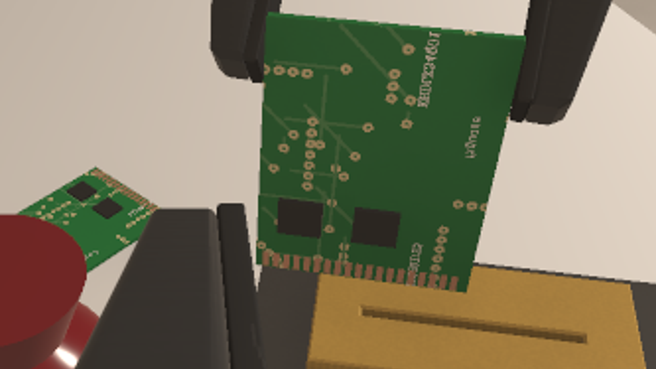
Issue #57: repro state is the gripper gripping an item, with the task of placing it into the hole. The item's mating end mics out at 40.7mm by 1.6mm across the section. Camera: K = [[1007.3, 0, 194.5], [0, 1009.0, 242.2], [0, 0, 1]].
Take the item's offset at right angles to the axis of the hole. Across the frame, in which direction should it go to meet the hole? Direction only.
right
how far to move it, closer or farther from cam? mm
closer, 4 mm
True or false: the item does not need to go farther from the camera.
True
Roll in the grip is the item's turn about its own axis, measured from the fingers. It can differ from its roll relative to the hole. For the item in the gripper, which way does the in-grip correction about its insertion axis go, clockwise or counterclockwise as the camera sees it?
clockwise
